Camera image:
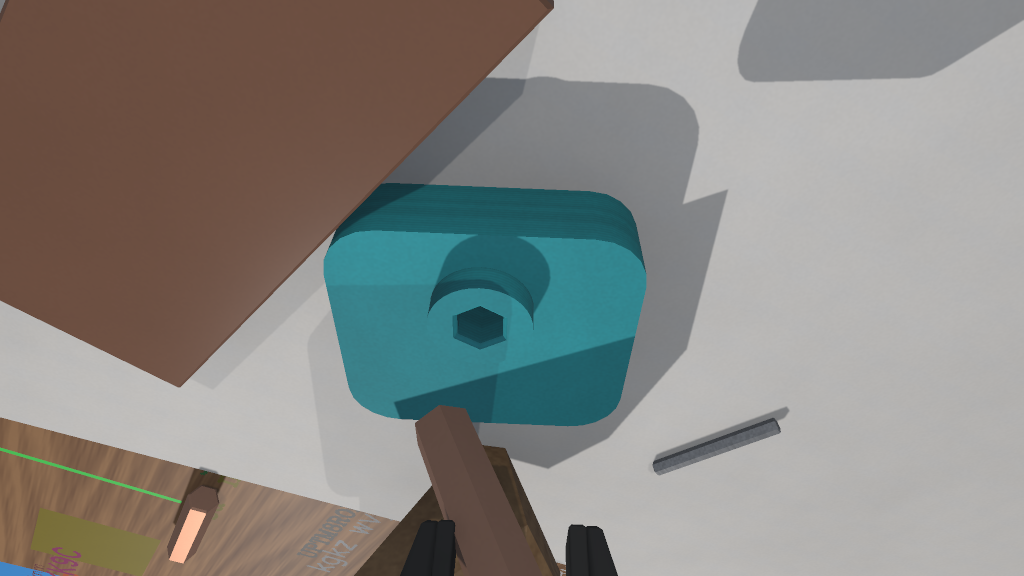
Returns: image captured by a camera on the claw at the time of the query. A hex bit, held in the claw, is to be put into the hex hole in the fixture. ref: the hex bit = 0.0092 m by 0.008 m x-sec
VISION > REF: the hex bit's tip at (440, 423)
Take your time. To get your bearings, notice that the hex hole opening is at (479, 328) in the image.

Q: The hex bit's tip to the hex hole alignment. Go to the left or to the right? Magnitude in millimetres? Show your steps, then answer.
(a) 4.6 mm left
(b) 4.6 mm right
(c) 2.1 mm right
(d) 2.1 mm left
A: Tip at (440, 423), hex hole at (479, 328)
Gap along the axis ≈ 20.8 mm
Pushed straight in, it lands at (453, 328)
Its miss has a component of 25.9 px to the left
Scale that way ≈ 5.58 px/mm
Offset = 25.9 / 5.58 = 4.6 mm
So: b
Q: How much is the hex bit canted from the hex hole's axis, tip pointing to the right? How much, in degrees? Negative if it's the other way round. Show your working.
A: Tip at (440, 423)
20 mm back along its center line: (483, 530)
If it were straight, that would be at (422, 549)
The difference has a component of 58.3 px to the right
At about 7.67 px/mm, that's 58.3 / 7.67 = 7.6 mm
Its tail end leans asin(7.6 / 20) = 22° that way, so its tip points to the left
So: -22
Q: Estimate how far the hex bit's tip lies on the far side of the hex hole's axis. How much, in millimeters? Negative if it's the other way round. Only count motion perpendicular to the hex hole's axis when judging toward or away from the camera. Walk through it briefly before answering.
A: Tip at (440, 423), hex hole at (479, 328)
Gap along the axis ≈ 20.8 mm
Pushed straight in, it lands at (453, 328)
Its miss has a component of 3.3 px further from the camera
Scale that way ≈ 3.91 px/mm
Offset = 3.3 / 3.91 = 0.8 mm
So: 0.8
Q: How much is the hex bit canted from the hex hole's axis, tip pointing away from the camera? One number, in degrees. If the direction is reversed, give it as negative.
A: 10
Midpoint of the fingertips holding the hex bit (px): (511, 532)
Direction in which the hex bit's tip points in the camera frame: [-0.37, -0.53, 0.76]
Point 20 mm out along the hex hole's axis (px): (471, 419)
